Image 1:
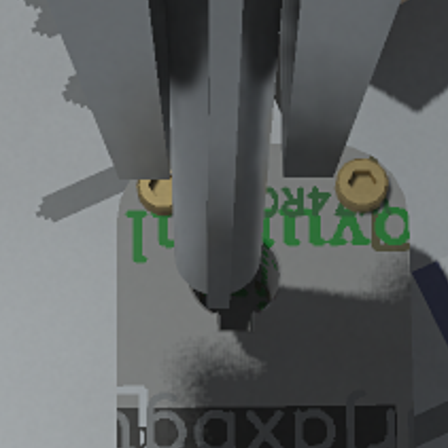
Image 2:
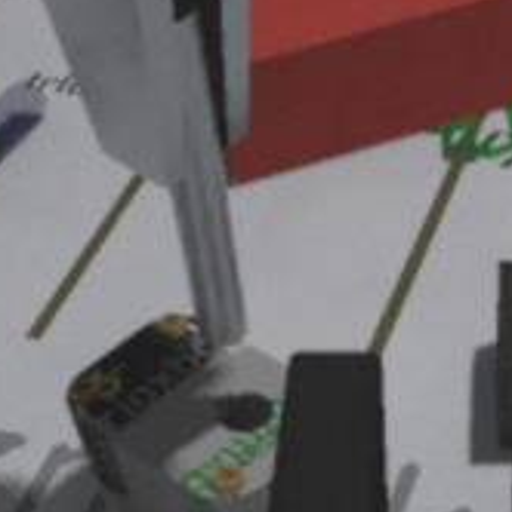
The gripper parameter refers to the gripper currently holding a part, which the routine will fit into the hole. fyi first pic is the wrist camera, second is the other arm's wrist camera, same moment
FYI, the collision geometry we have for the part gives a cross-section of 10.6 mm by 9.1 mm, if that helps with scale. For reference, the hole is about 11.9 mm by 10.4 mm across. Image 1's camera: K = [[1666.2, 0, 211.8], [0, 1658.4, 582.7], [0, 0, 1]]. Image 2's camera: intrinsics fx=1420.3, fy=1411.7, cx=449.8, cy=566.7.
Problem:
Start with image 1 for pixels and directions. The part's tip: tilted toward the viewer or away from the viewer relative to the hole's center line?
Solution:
Toward

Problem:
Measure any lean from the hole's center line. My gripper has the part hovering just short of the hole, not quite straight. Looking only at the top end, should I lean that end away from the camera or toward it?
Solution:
Toward the camera.

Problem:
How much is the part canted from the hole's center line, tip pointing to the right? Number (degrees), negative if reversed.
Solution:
-1

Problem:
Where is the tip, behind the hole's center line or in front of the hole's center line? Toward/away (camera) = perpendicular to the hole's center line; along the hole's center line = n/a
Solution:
In front

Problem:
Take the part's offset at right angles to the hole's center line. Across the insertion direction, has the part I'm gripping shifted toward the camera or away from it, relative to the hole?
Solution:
It has shifted toward the camera.
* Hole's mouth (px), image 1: [235, 274]
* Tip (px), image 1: [217, 254]
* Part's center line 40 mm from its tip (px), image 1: [222, 55]
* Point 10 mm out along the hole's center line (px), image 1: [235, 246]
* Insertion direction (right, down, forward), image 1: [0.01, 0.13, 0.99]
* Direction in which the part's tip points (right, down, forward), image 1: [-0.01, 0.22, 0.98]
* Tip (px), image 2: [223, 328]
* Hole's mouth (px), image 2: [245, 411]
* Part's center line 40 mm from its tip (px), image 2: [190, 148]
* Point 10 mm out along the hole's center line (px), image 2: [236, 372]
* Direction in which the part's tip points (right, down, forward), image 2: [0.00, 0.57, 0.82]
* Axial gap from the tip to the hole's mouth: 17.4 mm
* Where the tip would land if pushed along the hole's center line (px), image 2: [240, 398]
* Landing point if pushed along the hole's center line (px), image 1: [218, 303]

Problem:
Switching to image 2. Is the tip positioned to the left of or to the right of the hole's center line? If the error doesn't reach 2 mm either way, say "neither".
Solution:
neither
